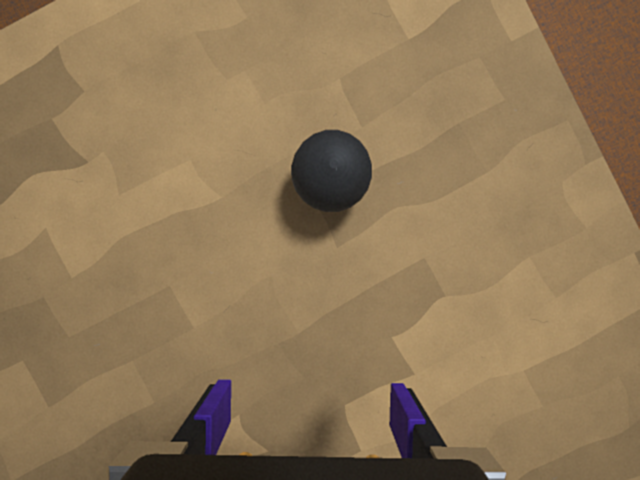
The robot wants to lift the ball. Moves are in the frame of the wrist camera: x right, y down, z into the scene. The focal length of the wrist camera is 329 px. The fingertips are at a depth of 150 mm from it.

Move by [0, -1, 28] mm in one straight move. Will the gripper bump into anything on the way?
No
